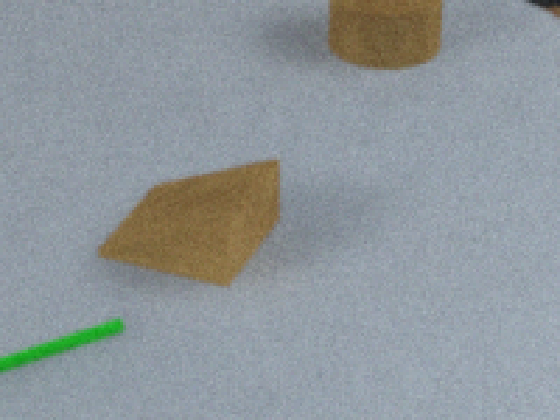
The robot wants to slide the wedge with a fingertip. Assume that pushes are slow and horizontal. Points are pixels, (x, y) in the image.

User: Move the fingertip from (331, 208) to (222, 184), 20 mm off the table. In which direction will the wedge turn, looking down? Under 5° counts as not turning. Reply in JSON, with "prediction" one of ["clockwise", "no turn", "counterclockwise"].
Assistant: {"prediction": "counterclockwise"}
